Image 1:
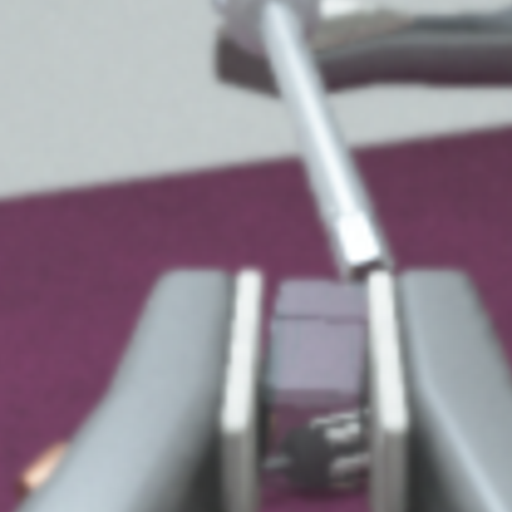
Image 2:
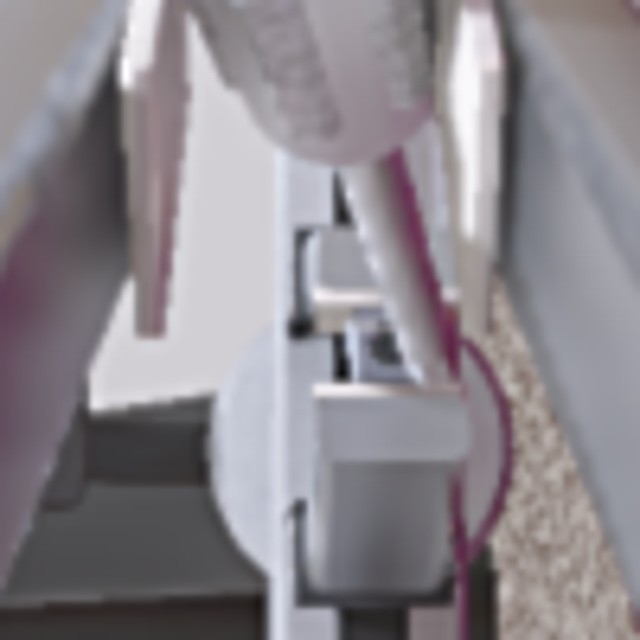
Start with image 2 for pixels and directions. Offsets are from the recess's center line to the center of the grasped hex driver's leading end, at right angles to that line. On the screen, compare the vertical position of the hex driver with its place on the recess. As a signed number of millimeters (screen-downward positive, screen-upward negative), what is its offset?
+3.3 mm
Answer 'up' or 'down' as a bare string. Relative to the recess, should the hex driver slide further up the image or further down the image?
up
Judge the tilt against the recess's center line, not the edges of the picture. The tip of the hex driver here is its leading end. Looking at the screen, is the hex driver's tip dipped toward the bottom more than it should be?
Yes
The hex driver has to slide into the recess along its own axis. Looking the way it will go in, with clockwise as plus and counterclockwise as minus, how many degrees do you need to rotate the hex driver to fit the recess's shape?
+14°
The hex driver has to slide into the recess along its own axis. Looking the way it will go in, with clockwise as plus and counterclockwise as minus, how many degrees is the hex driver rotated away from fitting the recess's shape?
-14°
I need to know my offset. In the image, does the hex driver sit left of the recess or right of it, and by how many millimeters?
Right of it, 3.7 mm
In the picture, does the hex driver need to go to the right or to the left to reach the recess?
It needs to go to the left.
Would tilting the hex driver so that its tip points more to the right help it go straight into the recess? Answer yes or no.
no
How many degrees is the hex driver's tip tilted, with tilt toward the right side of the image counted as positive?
8°
